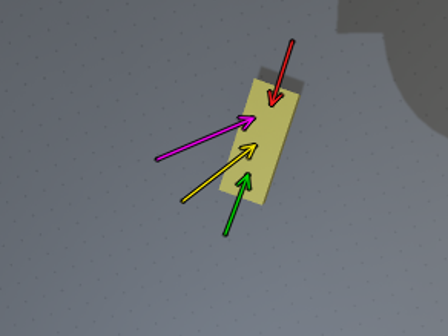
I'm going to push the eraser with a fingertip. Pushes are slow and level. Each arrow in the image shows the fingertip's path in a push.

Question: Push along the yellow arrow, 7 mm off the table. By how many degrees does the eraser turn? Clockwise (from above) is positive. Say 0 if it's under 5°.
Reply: -26
